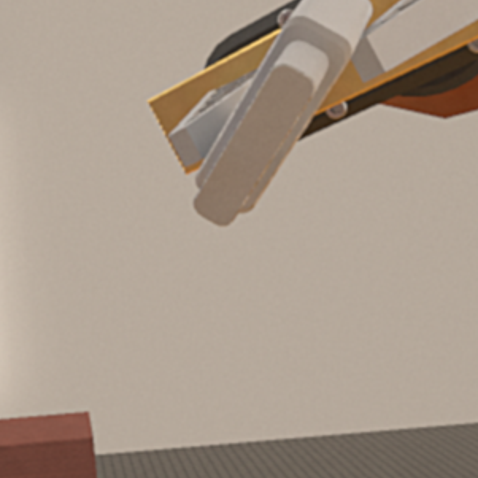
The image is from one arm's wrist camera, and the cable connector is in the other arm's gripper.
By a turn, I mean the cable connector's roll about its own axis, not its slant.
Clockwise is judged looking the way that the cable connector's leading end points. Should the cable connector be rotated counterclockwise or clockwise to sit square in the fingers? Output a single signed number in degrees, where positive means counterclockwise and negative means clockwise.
31
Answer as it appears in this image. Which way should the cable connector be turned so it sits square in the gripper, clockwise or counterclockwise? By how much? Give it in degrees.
31° clockwise
